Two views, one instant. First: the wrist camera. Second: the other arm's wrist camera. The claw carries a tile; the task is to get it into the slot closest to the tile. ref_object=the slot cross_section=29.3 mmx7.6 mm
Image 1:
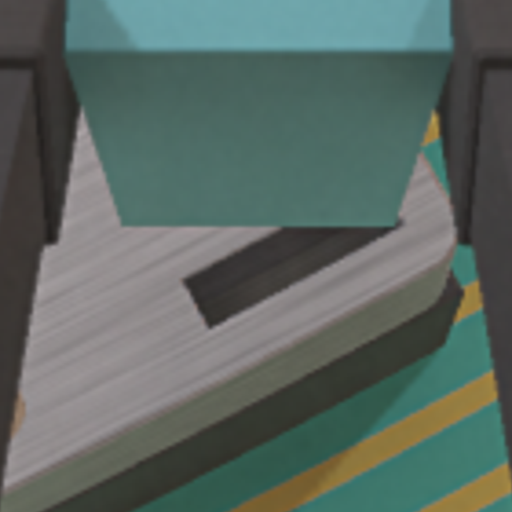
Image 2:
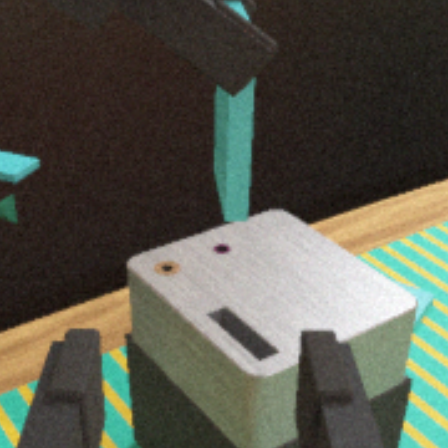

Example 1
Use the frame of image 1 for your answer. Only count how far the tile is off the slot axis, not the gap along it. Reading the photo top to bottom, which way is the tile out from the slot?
Toward the bottom

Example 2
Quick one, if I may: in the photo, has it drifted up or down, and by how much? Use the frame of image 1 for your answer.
Down, 4.0 mm

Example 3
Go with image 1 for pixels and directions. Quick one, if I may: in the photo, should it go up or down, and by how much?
Up, 4.0 mm

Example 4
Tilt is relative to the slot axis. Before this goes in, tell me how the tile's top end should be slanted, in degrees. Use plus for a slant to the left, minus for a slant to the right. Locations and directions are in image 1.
+3°

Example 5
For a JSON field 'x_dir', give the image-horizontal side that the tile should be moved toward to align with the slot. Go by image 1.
right

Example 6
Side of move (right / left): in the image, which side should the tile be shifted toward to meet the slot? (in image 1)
Right

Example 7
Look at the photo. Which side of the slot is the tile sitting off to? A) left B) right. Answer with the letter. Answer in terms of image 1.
A

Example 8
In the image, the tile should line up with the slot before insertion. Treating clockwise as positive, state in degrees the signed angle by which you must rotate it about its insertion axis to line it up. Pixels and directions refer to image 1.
-28°

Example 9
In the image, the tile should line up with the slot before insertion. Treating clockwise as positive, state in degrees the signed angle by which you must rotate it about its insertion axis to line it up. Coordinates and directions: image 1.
-28°

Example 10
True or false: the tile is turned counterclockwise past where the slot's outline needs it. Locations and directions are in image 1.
False
